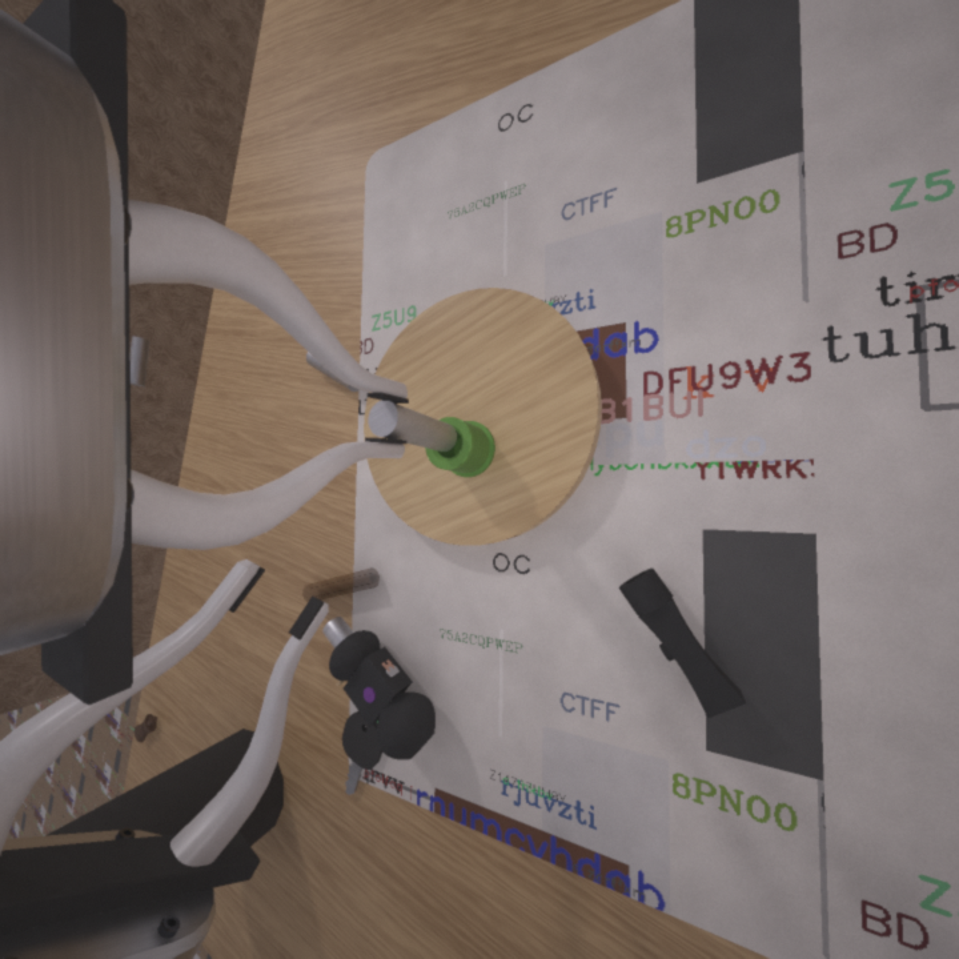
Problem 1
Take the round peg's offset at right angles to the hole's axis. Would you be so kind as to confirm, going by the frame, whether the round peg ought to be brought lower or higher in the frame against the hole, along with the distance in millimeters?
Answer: Lower, 2 mm

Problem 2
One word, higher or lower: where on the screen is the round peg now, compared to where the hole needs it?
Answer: higher

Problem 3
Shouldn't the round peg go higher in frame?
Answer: No
